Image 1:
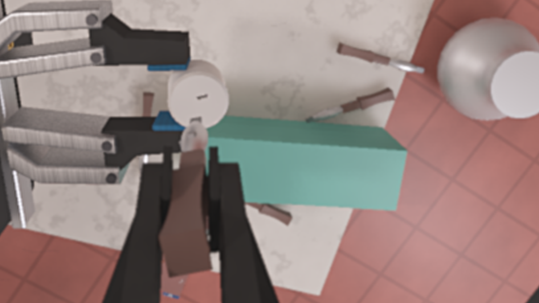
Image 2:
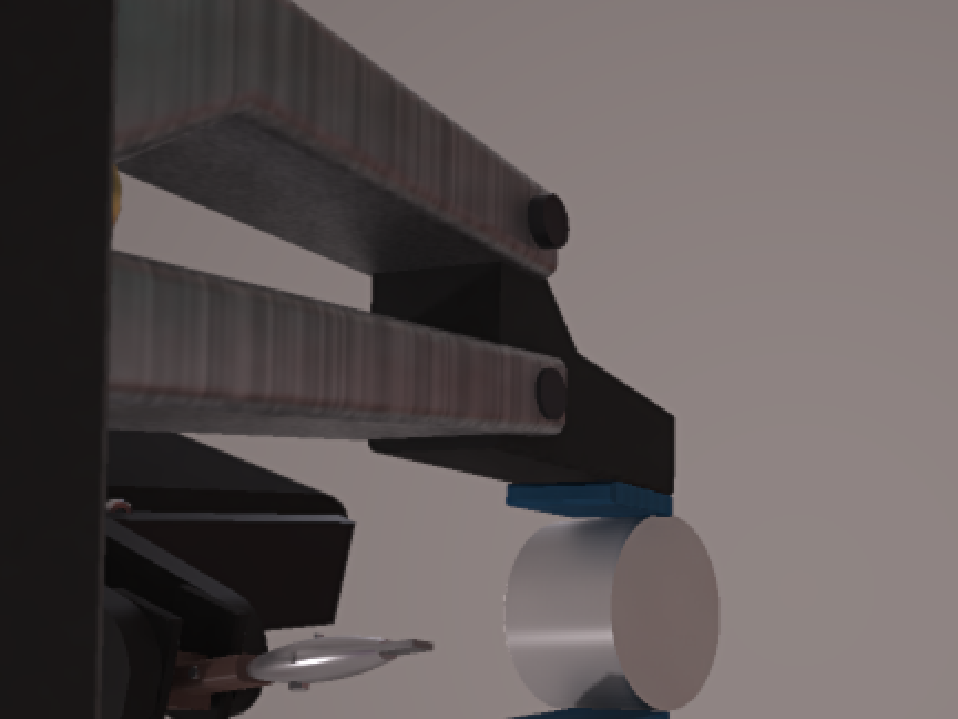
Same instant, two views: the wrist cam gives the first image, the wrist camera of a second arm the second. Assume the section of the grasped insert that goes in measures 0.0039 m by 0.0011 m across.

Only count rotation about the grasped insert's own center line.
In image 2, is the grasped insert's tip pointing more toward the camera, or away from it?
toward
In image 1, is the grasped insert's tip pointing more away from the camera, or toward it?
away
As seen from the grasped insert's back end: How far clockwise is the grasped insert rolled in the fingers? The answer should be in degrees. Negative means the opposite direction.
-12.6
